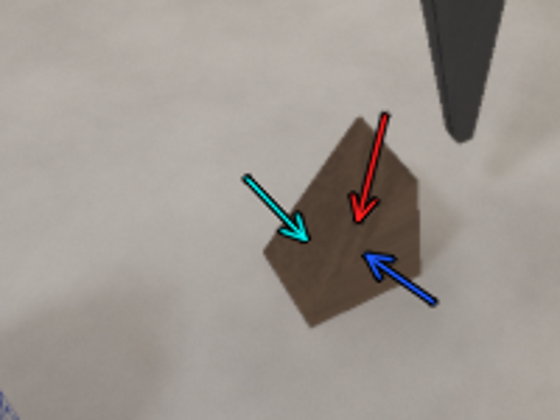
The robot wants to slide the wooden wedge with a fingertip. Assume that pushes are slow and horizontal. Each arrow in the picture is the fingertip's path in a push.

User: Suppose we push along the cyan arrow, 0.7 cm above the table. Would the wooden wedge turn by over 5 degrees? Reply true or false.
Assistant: true
